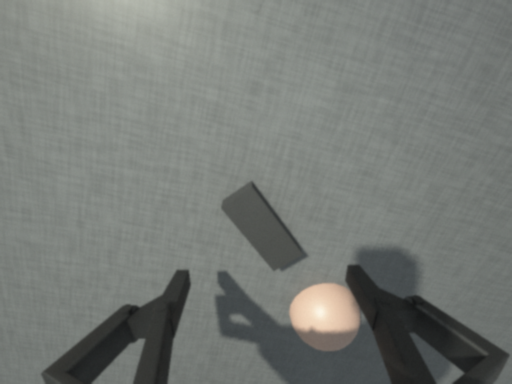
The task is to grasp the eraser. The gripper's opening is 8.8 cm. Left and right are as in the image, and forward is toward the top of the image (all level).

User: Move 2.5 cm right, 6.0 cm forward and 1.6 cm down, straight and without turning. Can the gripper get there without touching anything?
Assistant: Yes.
